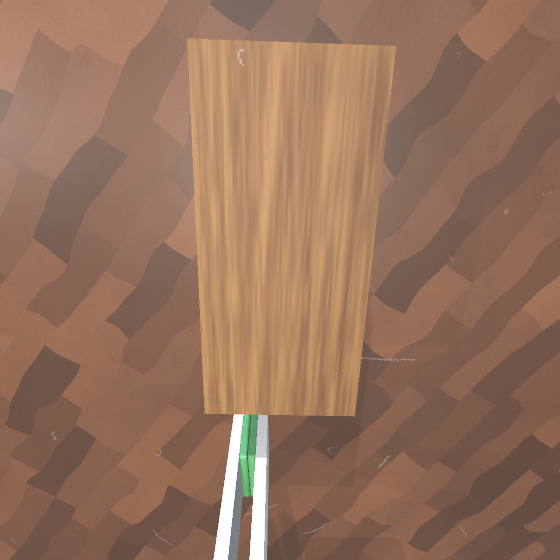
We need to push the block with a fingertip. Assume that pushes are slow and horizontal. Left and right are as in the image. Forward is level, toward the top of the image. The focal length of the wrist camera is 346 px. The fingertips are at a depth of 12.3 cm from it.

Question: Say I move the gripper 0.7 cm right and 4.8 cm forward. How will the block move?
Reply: It slides along with almost no turn.
